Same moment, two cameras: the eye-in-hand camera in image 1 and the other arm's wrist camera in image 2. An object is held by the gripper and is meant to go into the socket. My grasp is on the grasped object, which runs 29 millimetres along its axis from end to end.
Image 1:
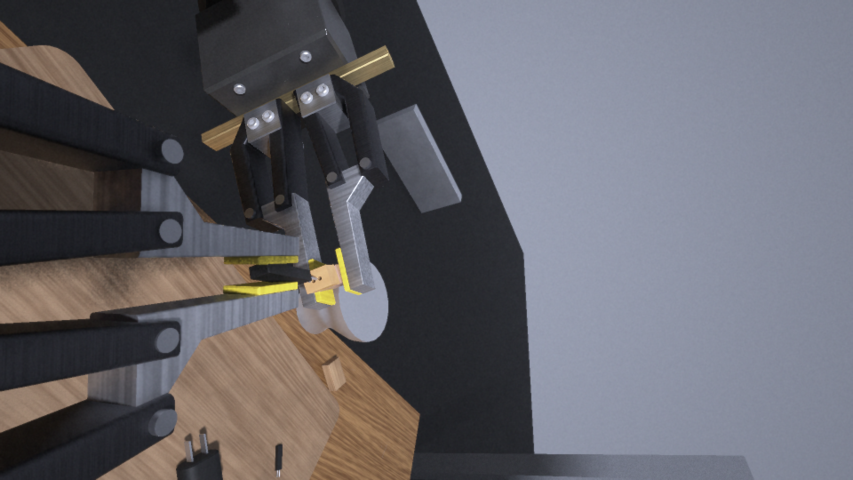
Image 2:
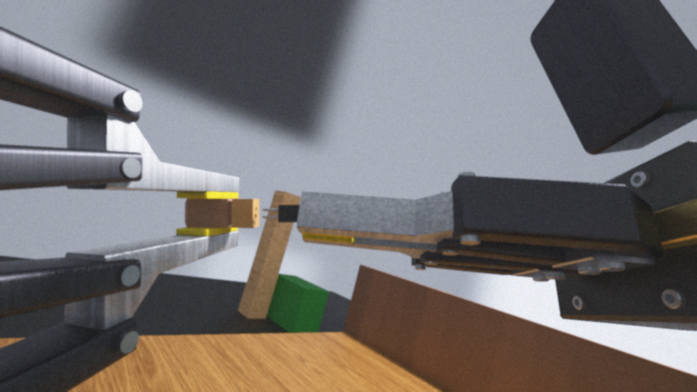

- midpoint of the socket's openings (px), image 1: x=316, y=279
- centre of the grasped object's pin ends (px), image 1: x=313, y=280
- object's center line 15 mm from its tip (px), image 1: x=288, y=275
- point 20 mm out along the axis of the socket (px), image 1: x=285, y=283
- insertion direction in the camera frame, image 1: [0.18, 0.05, 0.98]
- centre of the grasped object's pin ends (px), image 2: x=262, y=213
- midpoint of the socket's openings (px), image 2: x=256, y=213
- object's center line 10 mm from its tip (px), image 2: x=289, y=213
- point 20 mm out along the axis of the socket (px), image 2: x=312, y=213
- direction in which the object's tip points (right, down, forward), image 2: [-0.99, 0.00, 0.15]
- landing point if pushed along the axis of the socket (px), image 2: x=256, y=213
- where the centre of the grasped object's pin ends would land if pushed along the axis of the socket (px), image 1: x=316, y=279
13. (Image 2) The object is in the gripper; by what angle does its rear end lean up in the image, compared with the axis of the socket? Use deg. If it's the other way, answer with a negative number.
0.0
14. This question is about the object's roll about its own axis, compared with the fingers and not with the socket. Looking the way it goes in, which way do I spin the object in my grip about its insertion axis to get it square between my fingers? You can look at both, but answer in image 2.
Clockwise
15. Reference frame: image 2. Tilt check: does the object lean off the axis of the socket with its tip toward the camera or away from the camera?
away
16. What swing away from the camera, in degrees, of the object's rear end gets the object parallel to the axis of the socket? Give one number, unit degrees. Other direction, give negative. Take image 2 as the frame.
+9.2
